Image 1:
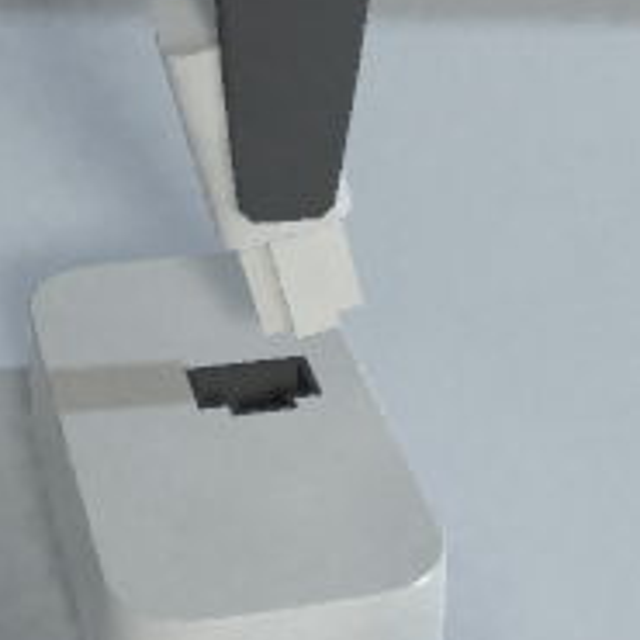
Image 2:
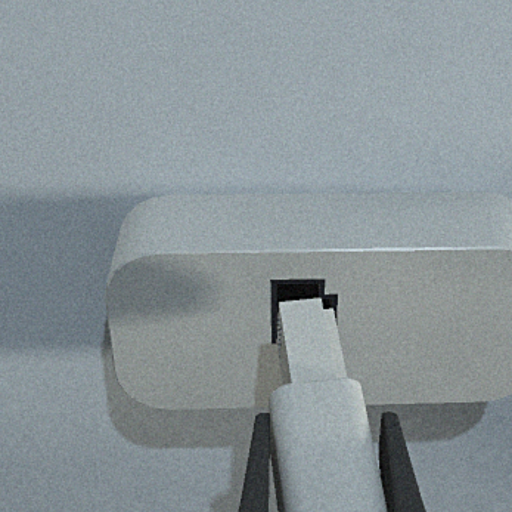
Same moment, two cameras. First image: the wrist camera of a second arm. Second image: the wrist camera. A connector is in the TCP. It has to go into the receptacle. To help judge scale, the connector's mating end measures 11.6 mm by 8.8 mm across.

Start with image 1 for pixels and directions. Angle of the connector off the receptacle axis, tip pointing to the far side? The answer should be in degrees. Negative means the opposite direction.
11

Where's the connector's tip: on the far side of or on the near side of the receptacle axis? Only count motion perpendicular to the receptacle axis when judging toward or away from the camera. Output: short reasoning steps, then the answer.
Image 1: tip at (308, 304), receptacle at (253, 382)
Image 2: tip at (298, 320), receptacle at (297, 312)
Let g be the gap along the axis, d the offset away from image 1's camera, and s the offset to the right in image 1
s ≈ 6.2 mm
In image 1 it looks 8.8 mm out along the axis: 0.86 g + 0.51 d - 0.01 s = 8.8
In image 2 it looks 0.0 mm across the axis (right is positive): -0.97 d + 0.23 s = 0.0
Solving: g = 9.4 mm, d = 1.5 mm
So: Far side

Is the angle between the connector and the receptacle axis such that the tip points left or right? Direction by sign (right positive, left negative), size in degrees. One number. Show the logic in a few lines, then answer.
Tip at (308, 304)
10 mm back along its center line: (289, 237)
If it were straight, that would be at (310, 226)
The difference has a component of 20.9 px left
At about 9.03 px/mm, that's 20.9 / 9.03 = 2.3 mm
Its back end leans asin(2.3 / 10) = 13° that way, so its tip points right
So: 13
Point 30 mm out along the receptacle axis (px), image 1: (255, 146)
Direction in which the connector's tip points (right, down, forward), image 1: [0.12, 0.78, 0.62]
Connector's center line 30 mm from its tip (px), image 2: (329, 502)
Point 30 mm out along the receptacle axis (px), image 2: (299, 449)
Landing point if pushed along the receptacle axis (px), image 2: (297, 282)
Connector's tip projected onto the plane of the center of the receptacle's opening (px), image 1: (307, 375)

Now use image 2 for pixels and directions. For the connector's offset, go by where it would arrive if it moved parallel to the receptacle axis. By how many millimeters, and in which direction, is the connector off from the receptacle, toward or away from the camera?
6.3 mm toward the camera

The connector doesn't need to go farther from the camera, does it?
Yes, it does.
